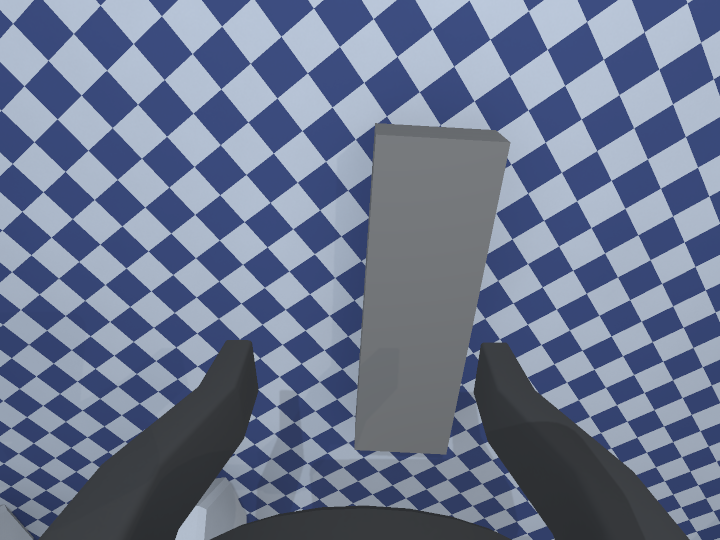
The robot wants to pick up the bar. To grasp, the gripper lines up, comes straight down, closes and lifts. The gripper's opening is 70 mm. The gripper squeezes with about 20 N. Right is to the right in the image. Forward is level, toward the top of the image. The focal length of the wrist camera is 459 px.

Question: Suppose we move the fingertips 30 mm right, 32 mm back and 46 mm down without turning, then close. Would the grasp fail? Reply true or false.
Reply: false

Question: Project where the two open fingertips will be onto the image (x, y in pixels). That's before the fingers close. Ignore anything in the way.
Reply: (354, 355) and (515, 357)

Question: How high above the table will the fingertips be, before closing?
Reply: 16 mm
